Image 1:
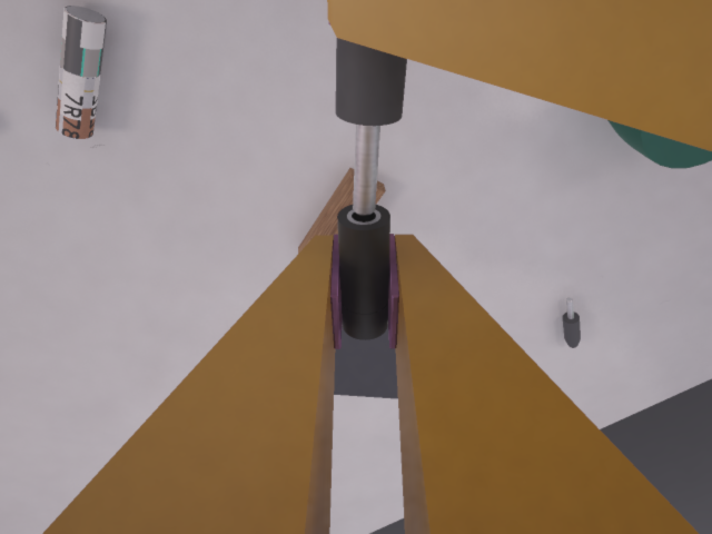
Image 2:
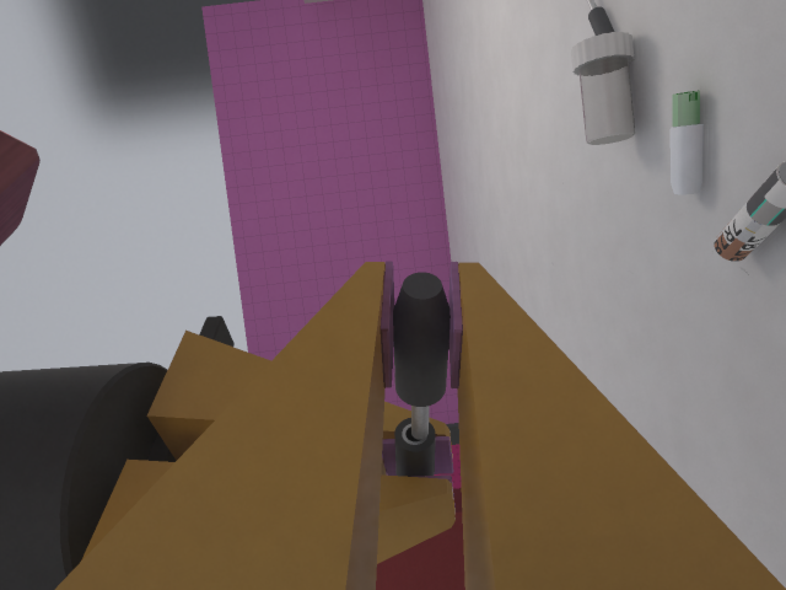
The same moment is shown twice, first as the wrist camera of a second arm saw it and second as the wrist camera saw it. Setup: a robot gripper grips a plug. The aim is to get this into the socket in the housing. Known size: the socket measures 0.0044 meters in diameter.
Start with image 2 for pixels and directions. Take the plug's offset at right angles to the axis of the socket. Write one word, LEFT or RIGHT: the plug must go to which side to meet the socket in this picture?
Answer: LEFT

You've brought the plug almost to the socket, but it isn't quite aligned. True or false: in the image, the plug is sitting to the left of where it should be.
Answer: False

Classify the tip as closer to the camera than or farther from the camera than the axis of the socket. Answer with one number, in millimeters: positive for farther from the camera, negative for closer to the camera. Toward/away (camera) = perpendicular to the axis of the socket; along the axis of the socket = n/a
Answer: 0.0

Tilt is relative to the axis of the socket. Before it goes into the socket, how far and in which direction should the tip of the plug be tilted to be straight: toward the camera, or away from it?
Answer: 3° toward the camera

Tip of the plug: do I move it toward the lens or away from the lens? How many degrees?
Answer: Toward the lens, 3°
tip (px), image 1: (363, 211)
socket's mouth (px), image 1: (363, 216)
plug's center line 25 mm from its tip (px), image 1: (371, 68)
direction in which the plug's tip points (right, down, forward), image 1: [-0.05, 0.81, 0.58]
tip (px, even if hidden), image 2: (419, 433)
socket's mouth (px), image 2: (415, 433)
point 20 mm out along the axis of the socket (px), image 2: (414, 376)
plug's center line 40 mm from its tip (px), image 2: (421, 312)
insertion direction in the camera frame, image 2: [0.02, 0.76, 0.65]
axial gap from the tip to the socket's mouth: 0.2 mm
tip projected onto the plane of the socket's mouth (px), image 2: (419, 433)
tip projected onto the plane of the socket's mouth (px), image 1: (363, 212)

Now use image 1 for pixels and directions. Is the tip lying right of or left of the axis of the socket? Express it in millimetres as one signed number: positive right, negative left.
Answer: 0.0
